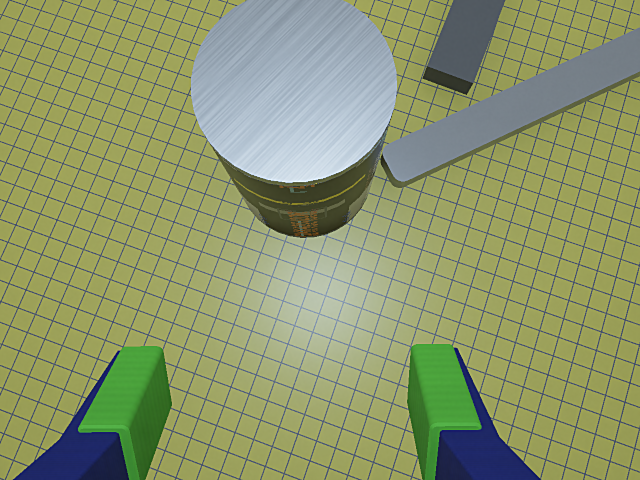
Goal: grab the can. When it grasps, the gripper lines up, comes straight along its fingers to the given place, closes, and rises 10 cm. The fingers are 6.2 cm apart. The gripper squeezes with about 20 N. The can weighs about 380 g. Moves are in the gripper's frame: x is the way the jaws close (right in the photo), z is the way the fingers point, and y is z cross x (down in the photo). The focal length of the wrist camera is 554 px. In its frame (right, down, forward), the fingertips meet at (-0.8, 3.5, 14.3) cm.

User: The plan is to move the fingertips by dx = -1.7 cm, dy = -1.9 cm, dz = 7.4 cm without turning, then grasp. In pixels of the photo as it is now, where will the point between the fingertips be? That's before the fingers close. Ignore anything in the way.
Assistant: (250, 203)

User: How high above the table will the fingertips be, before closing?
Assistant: 9.9 cm

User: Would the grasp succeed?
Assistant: No

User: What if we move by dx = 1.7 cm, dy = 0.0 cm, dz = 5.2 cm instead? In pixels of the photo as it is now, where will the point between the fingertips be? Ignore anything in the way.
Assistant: (346, 277)

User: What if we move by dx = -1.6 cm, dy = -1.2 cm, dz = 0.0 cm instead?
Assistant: (220, 337)

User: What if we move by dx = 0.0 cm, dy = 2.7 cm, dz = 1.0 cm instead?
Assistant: (295, 427)

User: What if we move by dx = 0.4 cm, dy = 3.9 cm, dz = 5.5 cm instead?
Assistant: (311, 364)
